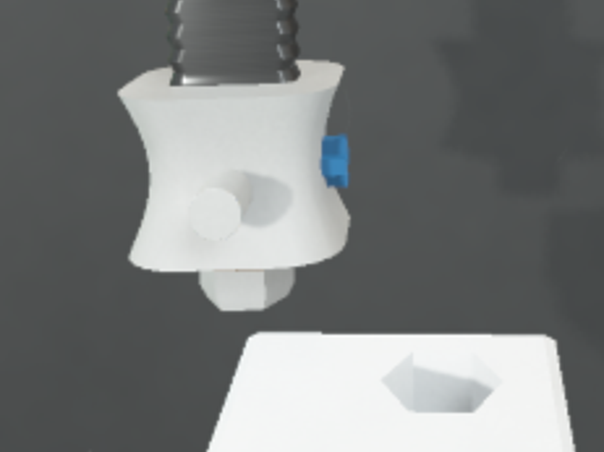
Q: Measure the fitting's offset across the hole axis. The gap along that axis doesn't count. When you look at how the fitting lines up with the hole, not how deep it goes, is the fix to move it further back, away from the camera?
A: No

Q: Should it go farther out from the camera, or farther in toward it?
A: Farther in toward the camera, 20.3 mm.

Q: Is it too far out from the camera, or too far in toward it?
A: Too far out from the camera, 20.3 mm.

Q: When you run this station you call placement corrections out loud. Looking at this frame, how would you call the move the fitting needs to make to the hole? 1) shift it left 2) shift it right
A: 2

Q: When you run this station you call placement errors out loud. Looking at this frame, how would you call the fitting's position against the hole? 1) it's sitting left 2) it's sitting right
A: 1

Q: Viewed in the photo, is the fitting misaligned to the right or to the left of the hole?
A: Left

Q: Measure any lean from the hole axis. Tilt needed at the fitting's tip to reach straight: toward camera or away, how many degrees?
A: Away, 6°

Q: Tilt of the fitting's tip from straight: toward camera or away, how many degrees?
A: Toward, 6°
